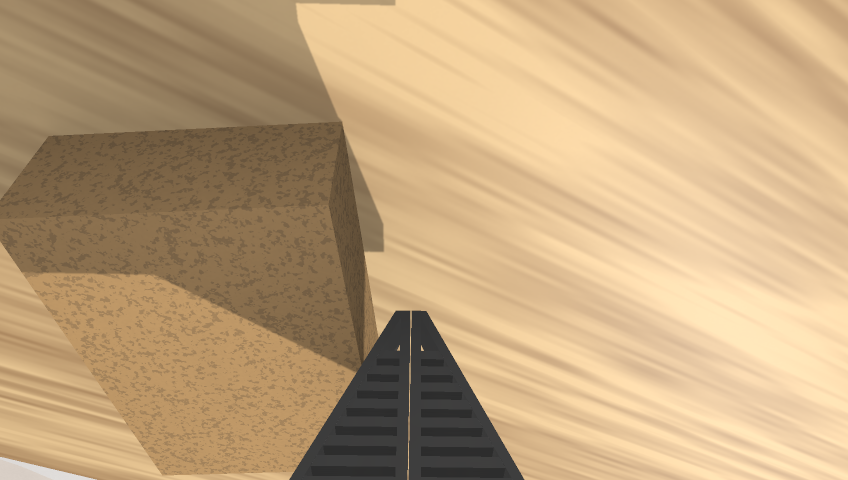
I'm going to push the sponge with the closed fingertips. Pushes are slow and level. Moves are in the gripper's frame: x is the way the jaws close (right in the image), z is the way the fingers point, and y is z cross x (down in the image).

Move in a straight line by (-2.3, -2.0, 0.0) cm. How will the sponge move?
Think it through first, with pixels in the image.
The push goes from (410, 323) to (304, 260).
In the image, it goes mostly left.
The center of mass is at (238, 325).
The push's line passes above the center of mass.
Pushing left, above the center of mass, turns it counterclockwise.
Answer: It slides, and turns counterclockwise by about 20° (seen from above).
